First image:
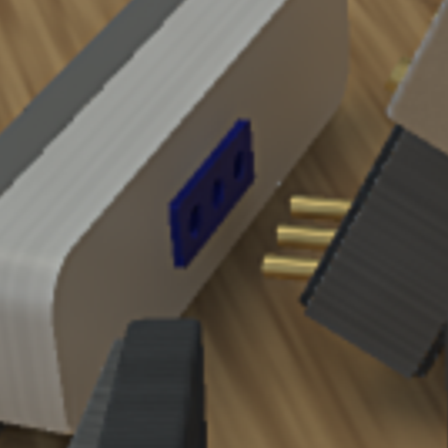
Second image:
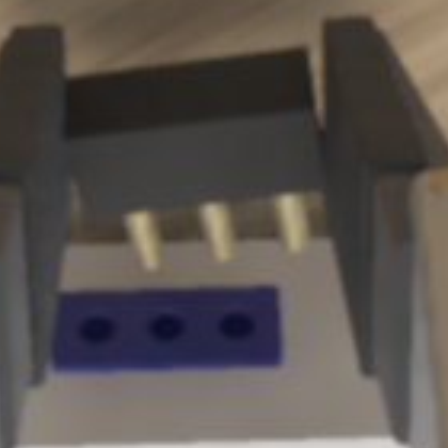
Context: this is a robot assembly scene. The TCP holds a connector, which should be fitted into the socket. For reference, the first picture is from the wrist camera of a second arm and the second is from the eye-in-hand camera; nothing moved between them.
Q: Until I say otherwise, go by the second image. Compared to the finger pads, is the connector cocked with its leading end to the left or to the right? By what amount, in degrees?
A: 8.2° right
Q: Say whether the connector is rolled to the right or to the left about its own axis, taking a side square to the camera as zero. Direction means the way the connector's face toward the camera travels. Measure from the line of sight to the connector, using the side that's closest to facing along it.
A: left
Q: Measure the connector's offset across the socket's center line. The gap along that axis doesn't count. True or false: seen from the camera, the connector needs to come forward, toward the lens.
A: True
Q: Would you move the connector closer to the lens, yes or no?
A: Yes
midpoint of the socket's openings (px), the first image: [218, 193]
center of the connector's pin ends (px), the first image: [279, 235]
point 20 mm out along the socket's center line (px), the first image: [348, 213]
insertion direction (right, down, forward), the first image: [-0.94, -0.17, 0.30]
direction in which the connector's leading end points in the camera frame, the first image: [-0.98, -0.10, 0.18]
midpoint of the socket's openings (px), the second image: [166, 324]
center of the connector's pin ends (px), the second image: [222, 249]
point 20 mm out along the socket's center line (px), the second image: [161, 213]
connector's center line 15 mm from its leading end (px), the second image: [201, 158]
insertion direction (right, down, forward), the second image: [0.00, 0.69, 0.73]
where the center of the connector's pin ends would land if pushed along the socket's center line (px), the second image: [223, 314]
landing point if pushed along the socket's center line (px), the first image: [201, 223]
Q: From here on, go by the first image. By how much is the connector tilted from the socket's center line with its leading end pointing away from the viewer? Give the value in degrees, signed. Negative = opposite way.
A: -7.4
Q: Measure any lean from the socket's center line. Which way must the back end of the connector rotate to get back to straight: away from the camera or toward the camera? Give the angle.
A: Toward the camera, 7.4°
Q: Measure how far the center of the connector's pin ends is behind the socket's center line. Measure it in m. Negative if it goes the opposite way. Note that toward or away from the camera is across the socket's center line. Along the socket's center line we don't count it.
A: -0.005
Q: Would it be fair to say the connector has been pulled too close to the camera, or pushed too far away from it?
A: pulled
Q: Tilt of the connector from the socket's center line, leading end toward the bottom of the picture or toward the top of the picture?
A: down
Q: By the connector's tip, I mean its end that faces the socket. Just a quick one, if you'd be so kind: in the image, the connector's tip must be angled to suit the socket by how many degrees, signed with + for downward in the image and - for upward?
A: -3.6°
